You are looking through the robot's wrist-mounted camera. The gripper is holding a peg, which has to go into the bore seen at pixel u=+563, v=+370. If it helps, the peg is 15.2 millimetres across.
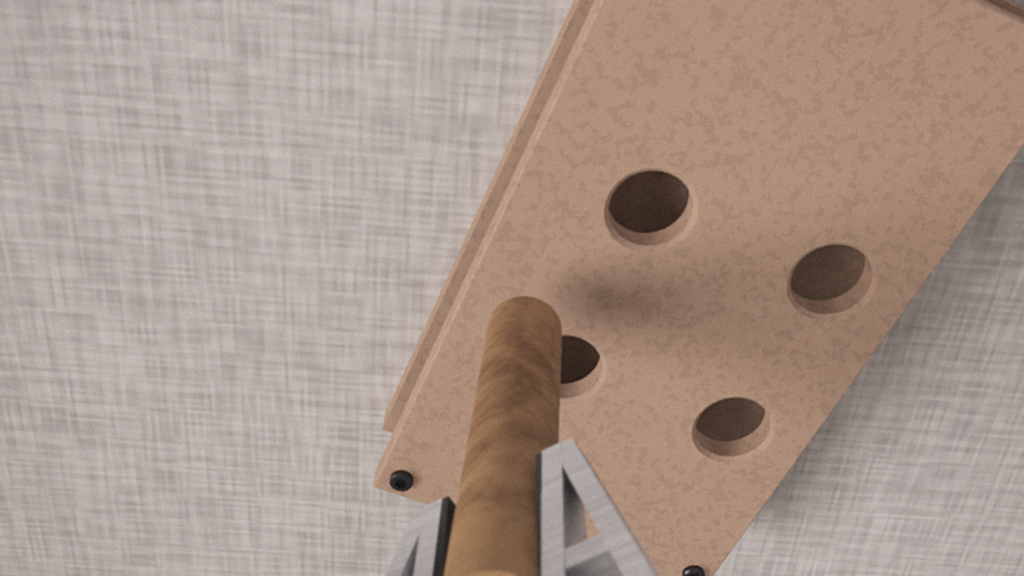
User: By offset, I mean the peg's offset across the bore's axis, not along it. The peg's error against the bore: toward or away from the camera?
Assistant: Toward
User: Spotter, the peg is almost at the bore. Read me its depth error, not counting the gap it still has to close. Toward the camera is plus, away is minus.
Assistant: +21.2 mm
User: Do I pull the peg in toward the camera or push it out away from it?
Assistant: Push it out away from the camera, 21.2 mm.
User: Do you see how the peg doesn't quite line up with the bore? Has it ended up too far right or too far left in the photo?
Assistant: It's ended up too far left.
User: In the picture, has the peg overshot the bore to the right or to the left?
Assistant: It has overshot to the left.
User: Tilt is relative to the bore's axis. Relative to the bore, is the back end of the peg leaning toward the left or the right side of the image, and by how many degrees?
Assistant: Toward the left side, 3 degrees
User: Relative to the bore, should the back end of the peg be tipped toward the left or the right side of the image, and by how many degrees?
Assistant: Toward the right side, 3 degrees
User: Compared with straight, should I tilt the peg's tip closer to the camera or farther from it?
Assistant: Closer to the camera.
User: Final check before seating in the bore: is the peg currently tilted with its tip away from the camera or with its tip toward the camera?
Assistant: It is tilted with its tip 7° away from the camera.
